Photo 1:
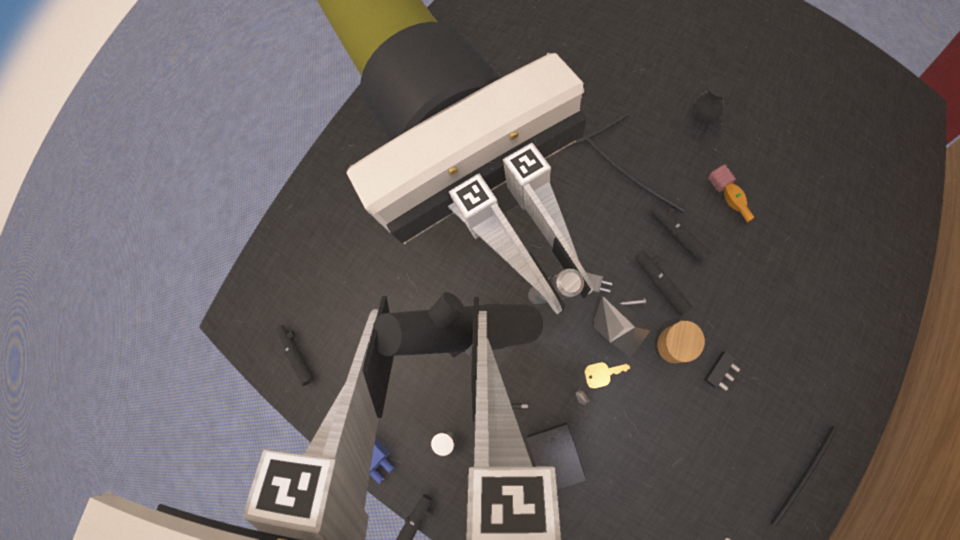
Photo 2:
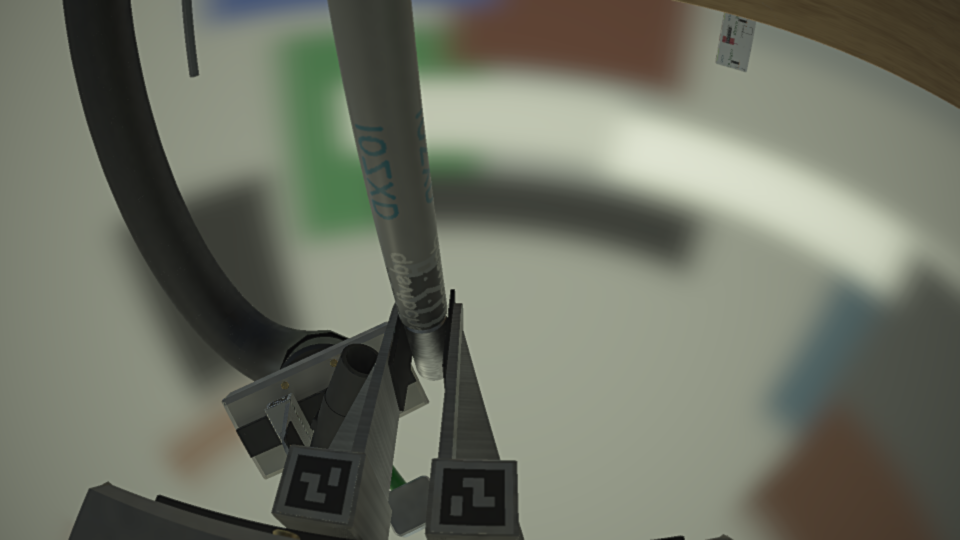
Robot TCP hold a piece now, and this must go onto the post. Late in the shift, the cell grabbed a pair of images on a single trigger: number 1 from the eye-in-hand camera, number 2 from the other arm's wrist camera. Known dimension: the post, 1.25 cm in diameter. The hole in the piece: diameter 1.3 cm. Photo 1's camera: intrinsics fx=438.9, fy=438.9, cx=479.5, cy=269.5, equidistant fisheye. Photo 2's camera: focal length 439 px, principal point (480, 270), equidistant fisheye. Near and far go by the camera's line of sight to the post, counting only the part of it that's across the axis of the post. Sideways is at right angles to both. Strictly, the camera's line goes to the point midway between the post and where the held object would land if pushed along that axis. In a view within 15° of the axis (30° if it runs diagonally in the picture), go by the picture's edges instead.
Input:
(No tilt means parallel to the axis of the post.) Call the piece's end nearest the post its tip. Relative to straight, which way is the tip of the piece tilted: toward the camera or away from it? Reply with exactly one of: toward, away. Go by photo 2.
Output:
away

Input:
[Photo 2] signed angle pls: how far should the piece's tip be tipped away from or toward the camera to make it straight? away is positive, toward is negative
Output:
-4°

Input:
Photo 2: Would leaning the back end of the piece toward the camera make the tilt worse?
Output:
Yes

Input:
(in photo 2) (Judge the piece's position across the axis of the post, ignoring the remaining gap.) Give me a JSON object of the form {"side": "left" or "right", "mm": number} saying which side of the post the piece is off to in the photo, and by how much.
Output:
{"side": "left", "mm": 22.7}

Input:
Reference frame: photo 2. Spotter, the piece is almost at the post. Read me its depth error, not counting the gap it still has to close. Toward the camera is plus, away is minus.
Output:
-15.0 mm

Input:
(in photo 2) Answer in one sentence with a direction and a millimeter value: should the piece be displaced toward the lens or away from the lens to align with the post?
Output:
It should be displaced 15.0 mm toward the lens.

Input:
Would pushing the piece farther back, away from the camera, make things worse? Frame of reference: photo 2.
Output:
Yes

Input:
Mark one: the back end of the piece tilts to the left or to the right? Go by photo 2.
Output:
left
